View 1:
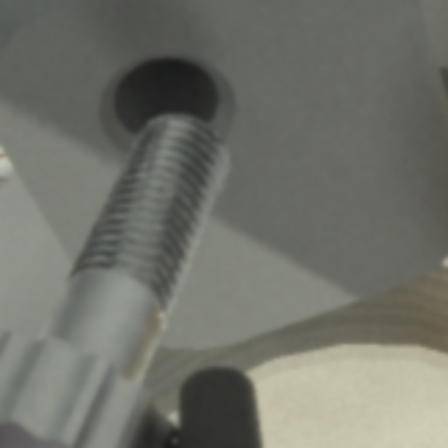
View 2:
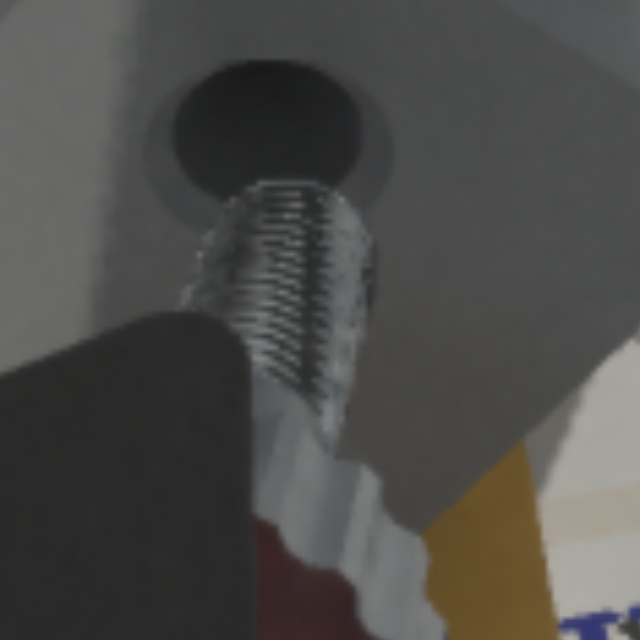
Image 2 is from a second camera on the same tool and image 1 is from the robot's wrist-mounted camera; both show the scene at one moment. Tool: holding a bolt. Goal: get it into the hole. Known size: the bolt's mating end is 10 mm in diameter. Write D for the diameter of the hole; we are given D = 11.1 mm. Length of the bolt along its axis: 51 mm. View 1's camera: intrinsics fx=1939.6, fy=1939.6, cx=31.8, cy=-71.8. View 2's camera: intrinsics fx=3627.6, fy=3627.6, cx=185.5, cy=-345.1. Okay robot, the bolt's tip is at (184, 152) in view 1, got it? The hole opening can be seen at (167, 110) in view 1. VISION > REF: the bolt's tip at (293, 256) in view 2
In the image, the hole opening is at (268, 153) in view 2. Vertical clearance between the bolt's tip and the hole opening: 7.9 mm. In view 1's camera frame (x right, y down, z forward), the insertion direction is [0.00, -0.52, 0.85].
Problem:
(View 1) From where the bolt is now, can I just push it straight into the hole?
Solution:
Not yet. Swing the bolt's rear end 19° right and 3° farther from the camera, pivoting on its tip. Shift the bolt 1 mm left and 1 mm farther from the camera. Then slide it straight in.
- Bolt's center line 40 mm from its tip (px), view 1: (56, 431)
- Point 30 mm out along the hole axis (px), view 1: (186, 309)
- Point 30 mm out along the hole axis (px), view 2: (279, 537)
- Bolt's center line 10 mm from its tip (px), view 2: (270, 332)
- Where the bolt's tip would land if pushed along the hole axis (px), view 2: (289, 164)
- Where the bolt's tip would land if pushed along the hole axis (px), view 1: (179, 104)
